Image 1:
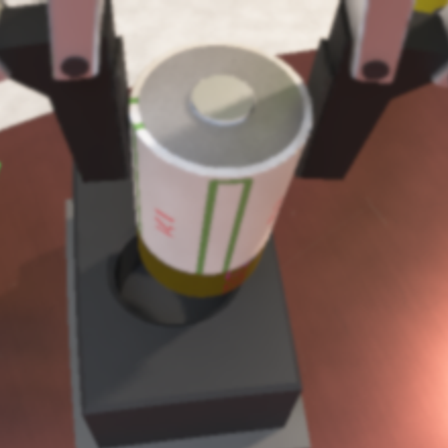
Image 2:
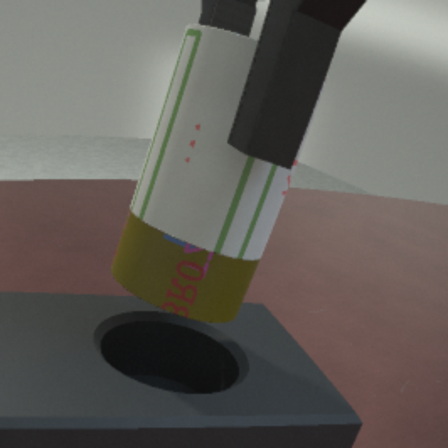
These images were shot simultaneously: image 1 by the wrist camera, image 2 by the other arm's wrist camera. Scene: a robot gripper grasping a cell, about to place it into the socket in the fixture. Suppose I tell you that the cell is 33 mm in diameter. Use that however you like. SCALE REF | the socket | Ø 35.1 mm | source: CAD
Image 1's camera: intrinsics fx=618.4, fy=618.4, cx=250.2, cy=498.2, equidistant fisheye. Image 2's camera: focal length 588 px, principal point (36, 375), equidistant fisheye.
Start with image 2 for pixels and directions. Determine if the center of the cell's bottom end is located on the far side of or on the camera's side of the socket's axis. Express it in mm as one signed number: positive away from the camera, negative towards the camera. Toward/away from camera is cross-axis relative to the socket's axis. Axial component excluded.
6
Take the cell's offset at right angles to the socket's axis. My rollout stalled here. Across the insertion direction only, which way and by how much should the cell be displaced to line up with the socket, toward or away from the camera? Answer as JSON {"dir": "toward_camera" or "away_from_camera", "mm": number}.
{"dir": "toward_camera", "mm": 6}
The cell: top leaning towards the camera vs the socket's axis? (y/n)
No
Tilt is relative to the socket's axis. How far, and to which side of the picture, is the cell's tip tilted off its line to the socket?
8° to the left
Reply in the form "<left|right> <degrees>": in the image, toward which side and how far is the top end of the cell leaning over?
right 8
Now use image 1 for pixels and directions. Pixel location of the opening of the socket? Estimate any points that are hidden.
(175, 266)
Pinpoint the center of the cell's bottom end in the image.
(200, 240)
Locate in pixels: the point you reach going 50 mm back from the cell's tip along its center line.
(216, 135)
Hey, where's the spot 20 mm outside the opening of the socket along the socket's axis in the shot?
(174, 225)
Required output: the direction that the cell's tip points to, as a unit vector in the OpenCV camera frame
[-0.14, 0.03, 0.99]
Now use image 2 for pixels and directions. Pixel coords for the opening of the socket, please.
(172, 347)
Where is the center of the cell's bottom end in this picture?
(174, 290)
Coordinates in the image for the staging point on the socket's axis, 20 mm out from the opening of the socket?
(188, 272)
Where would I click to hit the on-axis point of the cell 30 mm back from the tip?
(216, 175)
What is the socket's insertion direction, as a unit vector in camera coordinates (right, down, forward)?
[-0.08, 0.84, 0.54]
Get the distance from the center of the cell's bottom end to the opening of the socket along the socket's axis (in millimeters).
12 mm
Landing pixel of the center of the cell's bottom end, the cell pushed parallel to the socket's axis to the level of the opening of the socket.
(165, 333)
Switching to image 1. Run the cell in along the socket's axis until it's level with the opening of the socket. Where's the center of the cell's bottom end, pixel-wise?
(199, 265)
